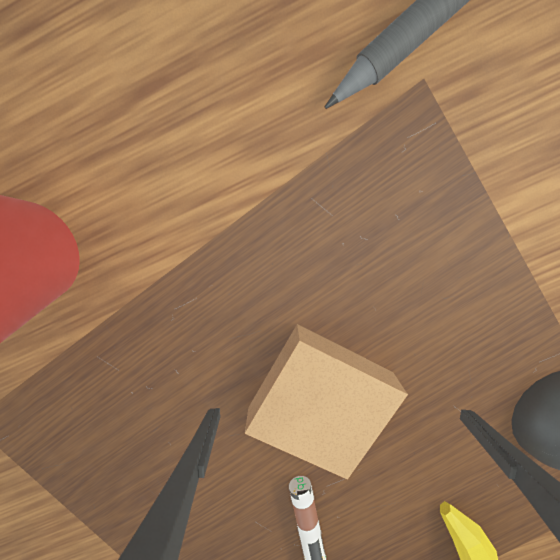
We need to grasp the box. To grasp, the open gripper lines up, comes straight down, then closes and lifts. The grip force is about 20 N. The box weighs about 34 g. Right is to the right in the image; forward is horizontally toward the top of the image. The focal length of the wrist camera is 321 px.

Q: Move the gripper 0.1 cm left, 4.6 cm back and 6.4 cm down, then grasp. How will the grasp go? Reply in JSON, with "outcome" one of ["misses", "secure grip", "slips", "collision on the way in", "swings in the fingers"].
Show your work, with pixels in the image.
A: Open fingertips: (239, 410) and (394, 411)
Their height above the table: 1.4 cm
Way in: clear.
The fingers overlap it by 1.2 cm from their tips.
Width at the pads: 8.5 cm
Once gripped, the pads press on it about 25° from head-on.
Weight: about 34 g
Center of mass: (322, 401), 0.7 cm horizontally from the middle of where it's gripped
The pads can hold that.
Answer: {"outcome": "secure grip"}

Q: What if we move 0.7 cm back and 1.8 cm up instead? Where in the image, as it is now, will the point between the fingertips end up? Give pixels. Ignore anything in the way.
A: (348, 461)
